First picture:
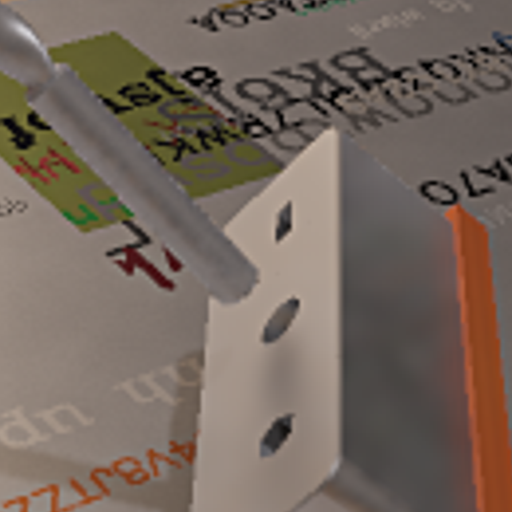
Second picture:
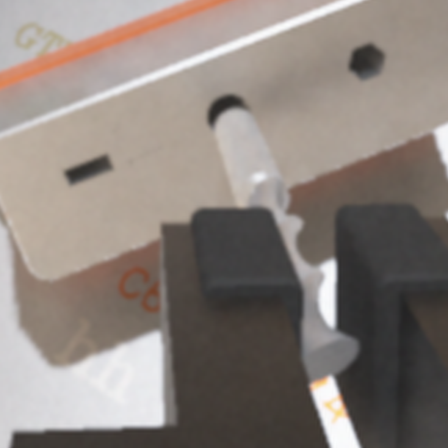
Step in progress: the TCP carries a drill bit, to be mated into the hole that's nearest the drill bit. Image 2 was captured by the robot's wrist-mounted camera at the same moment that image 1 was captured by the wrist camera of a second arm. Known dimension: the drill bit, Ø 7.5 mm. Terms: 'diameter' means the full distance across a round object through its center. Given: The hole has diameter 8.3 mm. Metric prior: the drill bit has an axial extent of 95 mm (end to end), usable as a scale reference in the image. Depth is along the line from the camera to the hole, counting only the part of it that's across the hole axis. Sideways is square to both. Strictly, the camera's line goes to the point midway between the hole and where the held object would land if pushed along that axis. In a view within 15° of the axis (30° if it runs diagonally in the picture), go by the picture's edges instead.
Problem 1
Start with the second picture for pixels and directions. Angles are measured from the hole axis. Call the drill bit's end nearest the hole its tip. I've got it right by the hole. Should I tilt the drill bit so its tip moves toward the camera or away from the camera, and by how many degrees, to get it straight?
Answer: Tip toward the camera, 9°

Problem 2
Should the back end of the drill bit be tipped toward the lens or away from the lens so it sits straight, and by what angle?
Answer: Away from the lens, 9°

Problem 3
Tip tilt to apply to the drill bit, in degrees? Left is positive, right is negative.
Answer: +2°

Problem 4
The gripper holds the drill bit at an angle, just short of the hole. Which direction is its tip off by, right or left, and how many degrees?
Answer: Right, 2 degrees

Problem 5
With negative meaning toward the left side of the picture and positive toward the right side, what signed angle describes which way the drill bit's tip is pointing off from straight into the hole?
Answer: +2°
